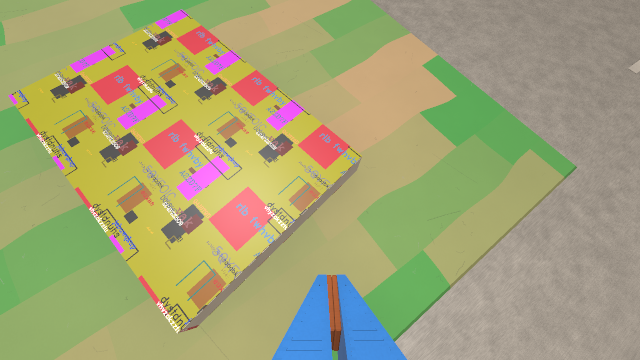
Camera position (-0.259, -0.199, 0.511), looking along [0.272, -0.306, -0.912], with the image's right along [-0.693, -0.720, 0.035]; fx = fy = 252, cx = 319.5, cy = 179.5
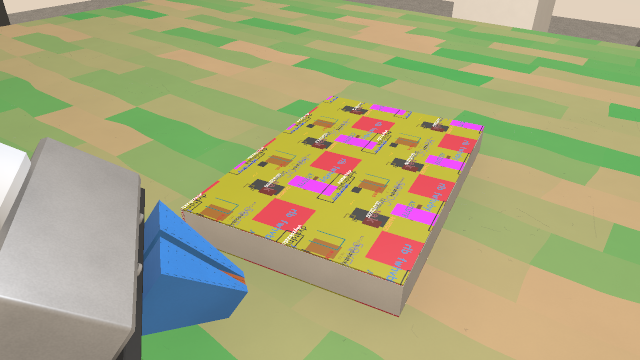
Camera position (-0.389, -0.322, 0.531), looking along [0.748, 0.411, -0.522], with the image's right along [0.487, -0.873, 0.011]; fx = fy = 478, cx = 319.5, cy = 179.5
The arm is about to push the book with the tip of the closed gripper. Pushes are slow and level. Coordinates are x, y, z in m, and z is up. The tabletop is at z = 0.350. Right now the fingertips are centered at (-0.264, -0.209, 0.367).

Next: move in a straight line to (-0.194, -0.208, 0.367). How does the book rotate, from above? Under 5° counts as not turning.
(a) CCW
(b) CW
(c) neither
c

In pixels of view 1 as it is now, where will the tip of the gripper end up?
(246, 195)

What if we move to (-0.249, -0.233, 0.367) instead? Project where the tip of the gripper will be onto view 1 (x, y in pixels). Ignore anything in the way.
(340, 233)
